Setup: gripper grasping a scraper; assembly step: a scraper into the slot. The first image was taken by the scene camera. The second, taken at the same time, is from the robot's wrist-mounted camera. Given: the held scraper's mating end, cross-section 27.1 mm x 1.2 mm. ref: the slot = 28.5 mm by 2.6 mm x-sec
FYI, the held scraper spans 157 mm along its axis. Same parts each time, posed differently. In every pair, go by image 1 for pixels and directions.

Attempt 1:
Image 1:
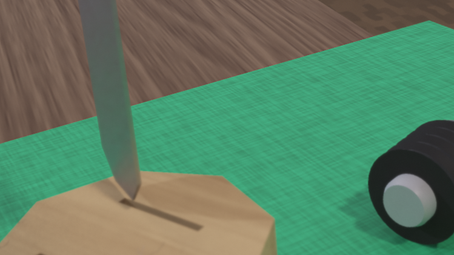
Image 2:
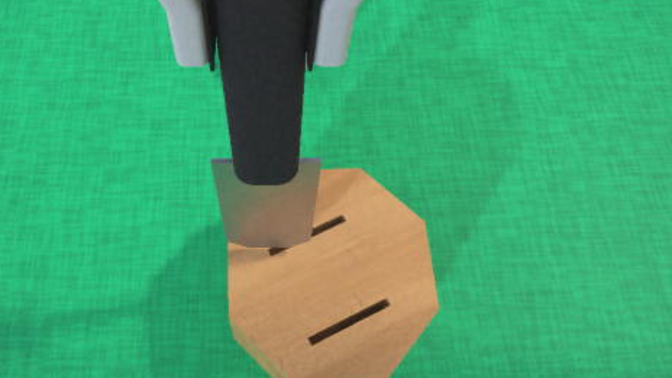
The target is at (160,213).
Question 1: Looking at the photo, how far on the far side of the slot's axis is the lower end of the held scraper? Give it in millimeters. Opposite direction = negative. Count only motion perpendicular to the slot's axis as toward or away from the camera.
11.2
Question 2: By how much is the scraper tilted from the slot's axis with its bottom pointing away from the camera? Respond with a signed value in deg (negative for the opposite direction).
-1
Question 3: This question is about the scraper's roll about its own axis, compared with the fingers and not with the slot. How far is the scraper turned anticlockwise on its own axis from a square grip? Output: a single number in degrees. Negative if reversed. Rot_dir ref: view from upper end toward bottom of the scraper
0
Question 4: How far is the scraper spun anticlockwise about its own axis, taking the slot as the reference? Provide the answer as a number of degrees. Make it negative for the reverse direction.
-25
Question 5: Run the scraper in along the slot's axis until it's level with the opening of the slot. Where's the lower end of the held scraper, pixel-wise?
(126,198)
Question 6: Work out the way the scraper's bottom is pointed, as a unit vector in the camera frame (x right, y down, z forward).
[0.03, 0.89, 0.46]

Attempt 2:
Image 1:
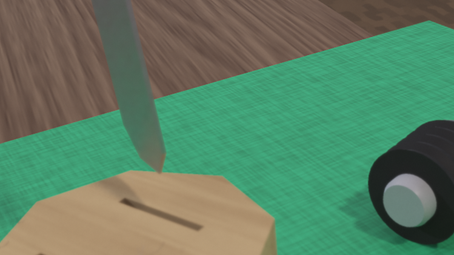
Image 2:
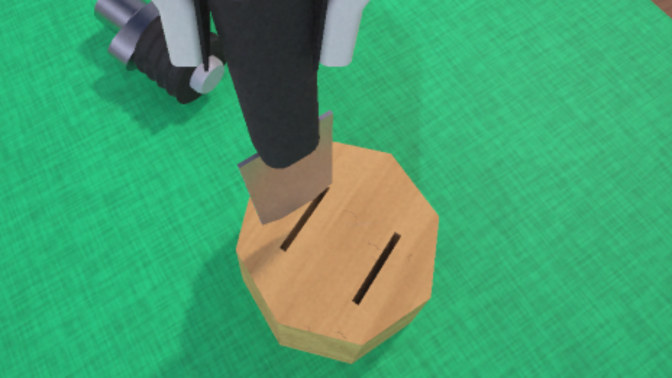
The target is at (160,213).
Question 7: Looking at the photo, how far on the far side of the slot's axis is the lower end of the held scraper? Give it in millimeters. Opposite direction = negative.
3.0
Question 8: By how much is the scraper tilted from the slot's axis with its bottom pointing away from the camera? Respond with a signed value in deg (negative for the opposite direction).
-4
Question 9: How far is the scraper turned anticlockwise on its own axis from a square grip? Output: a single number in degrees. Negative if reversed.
30
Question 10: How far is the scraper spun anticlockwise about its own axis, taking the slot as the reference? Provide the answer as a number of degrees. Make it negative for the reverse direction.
-24
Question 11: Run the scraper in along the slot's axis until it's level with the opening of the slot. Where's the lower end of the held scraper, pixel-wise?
(157,208)
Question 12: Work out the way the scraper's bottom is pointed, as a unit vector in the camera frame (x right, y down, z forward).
[0.14, 0.89, 0.44]

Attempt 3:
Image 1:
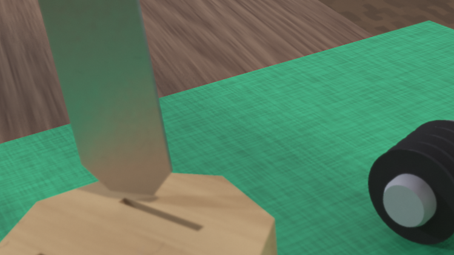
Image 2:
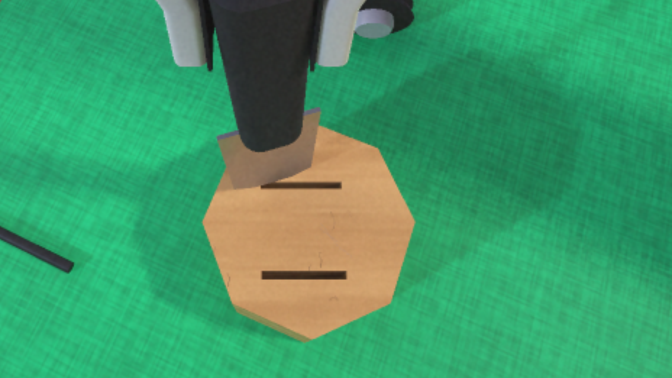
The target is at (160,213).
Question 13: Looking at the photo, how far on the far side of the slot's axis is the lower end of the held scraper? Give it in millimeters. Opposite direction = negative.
8.0
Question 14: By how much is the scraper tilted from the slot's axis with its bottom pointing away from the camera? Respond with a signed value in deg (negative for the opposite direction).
0
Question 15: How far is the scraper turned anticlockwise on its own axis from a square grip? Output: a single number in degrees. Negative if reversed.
16
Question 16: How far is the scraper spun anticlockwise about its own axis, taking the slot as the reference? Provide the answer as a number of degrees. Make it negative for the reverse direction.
16
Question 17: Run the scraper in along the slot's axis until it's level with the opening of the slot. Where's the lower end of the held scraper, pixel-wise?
(134,202)
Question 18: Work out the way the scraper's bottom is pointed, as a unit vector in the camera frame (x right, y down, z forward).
[0.09, 0.86, 0.50]
